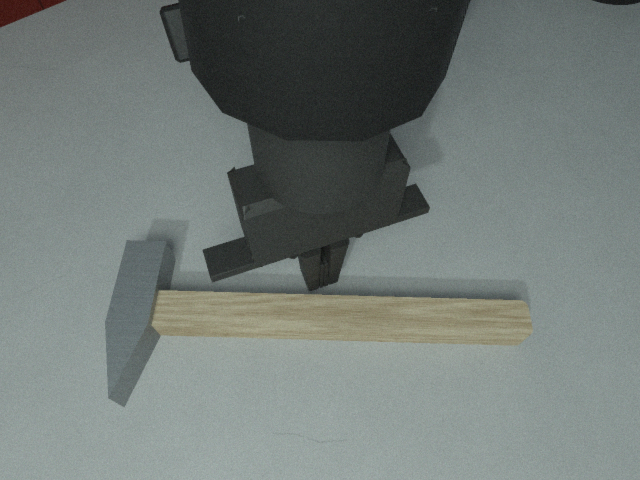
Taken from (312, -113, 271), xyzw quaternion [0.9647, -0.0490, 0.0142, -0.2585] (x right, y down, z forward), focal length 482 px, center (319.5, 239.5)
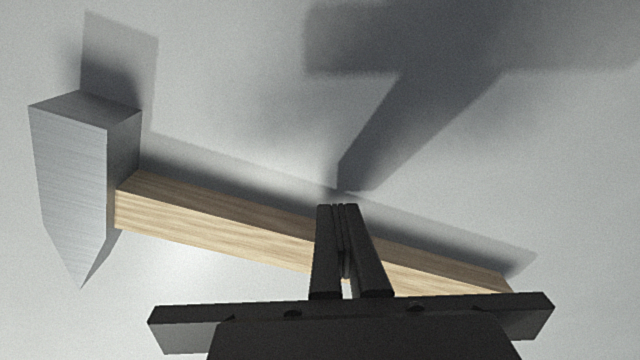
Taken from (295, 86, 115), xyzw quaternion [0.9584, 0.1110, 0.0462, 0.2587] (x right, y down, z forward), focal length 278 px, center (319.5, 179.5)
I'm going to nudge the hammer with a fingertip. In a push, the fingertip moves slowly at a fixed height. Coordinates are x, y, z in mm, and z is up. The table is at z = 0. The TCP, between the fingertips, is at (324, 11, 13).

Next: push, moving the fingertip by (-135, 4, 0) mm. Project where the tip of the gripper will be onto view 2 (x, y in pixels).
(2, 149)

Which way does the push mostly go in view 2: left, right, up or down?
left

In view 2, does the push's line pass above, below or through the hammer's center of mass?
Above it

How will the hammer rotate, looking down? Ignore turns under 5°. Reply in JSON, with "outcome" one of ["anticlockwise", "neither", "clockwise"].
{"outcome": "anticlockwise"}
